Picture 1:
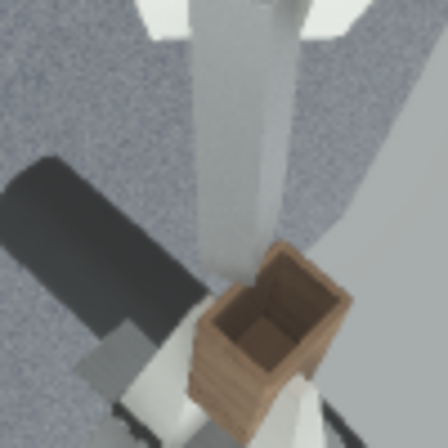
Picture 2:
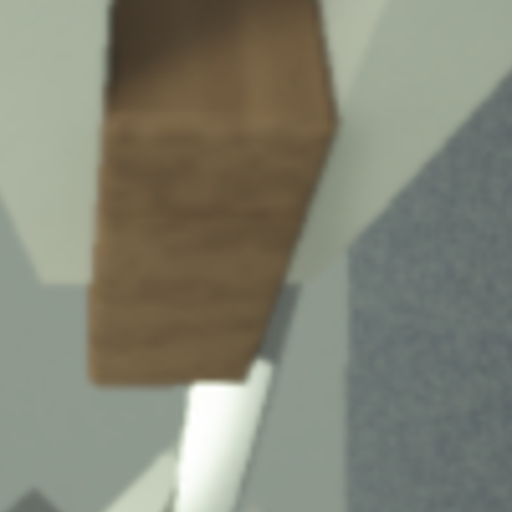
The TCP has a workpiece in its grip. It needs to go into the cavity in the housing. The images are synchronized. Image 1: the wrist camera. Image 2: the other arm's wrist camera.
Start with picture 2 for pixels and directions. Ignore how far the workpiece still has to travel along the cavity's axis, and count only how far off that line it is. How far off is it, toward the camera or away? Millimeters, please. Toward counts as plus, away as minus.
-6 mm
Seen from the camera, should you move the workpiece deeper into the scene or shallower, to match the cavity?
Shallower
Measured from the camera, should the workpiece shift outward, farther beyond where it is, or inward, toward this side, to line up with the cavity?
Inward
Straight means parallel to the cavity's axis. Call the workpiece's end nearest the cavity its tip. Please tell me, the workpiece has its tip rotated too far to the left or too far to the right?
Too far to the left.
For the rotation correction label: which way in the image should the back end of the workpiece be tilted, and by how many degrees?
Left, 3°
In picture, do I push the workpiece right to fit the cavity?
No
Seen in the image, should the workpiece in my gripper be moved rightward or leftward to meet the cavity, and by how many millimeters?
Leftward, 10 mm
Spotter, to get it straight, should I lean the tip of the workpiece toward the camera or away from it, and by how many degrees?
Toward the camera, 2°
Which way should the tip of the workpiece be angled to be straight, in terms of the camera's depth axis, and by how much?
Toward the camera, 2°
